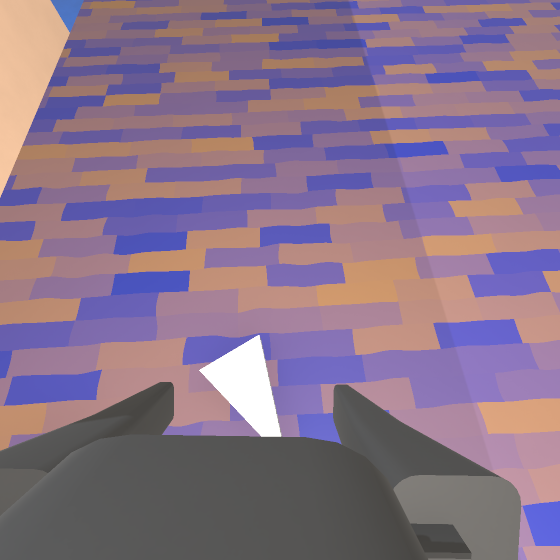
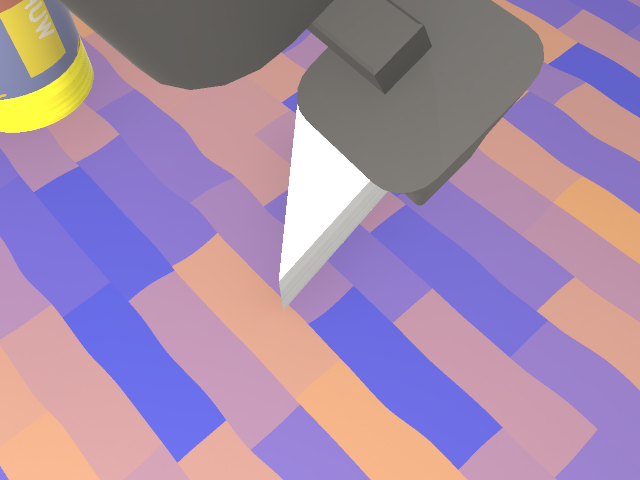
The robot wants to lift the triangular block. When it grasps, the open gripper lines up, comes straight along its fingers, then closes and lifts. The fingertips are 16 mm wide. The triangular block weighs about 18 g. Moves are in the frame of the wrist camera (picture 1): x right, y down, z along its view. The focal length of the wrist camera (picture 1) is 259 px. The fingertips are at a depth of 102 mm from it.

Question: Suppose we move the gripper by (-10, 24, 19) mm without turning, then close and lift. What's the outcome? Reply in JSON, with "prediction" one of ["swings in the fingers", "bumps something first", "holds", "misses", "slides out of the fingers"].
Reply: {"prediction": "misses"}

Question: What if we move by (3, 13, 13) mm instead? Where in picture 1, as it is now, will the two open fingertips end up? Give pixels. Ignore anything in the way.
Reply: (191, 415) and (333, 417)

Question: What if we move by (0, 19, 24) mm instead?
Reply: (194, 416) and (323, 418)
